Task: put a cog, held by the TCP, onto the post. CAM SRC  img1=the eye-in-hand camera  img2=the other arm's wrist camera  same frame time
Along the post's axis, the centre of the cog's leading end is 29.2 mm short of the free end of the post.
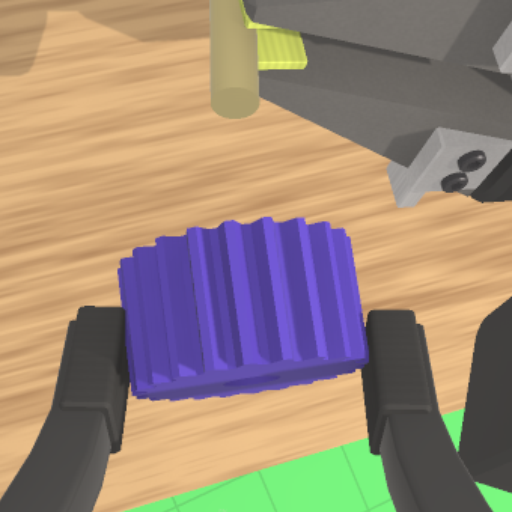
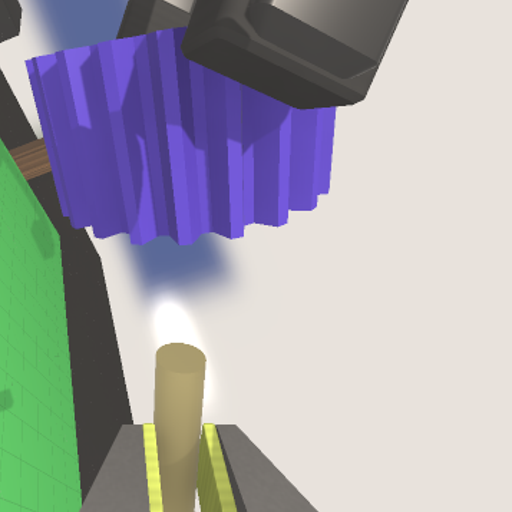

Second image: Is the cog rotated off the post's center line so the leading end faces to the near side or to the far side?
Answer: Far side
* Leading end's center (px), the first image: [234, 258]
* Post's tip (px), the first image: [235, 103]
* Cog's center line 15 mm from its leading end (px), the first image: [247, 350]
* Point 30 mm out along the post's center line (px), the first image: [238, 261]
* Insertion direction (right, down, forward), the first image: [-0.03, -0.94, 0.33]
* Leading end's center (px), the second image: [185, 184]
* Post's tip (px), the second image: [180, 357]
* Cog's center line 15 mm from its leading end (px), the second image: [175, 75]
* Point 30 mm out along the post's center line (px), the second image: [190, 179]
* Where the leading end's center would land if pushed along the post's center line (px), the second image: [176, 355]
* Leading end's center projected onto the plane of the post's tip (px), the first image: [231, 105]
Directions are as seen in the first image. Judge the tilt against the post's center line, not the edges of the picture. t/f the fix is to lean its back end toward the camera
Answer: true
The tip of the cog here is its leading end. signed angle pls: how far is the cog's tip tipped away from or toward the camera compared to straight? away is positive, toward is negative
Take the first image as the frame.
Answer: -10.9°
